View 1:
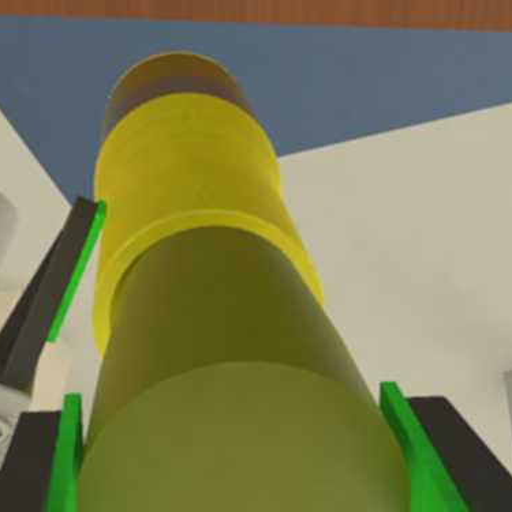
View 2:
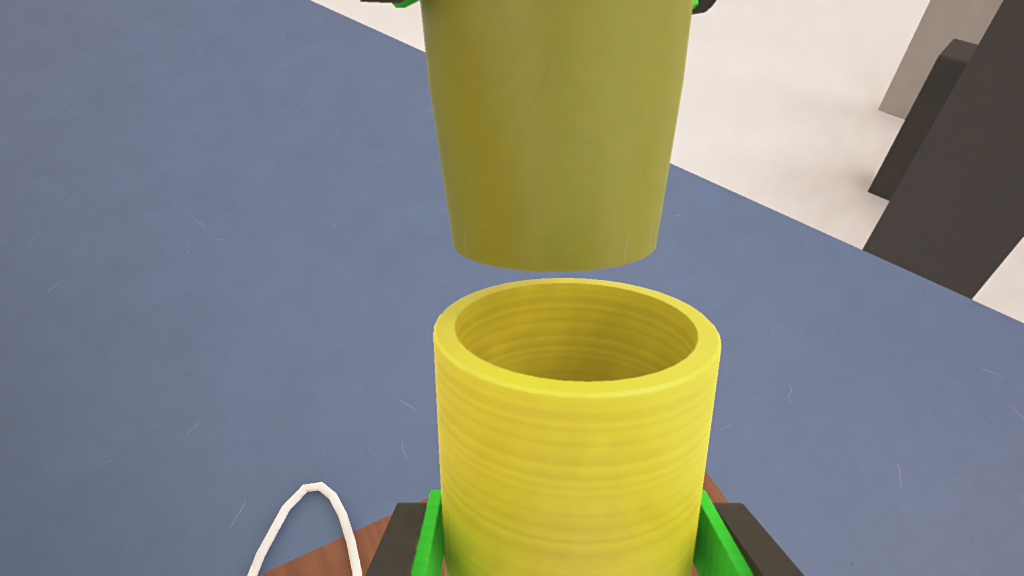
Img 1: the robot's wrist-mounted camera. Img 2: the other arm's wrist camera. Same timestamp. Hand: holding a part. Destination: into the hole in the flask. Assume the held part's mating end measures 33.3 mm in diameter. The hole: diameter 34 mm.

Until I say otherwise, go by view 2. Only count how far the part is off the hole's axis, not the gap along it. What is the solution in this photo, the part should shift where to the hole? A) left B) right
B
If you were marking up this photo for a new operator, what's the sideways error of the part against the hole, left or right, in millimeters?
Left, 3 mm
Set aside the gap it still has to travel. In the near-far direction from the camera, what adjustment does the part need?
Move it nearer the camera.
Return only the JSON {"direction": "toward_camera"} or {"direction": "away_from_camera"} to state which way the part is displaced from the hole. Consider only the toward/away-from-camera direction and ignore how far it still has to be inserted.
{"direction": "away_from_camera"}
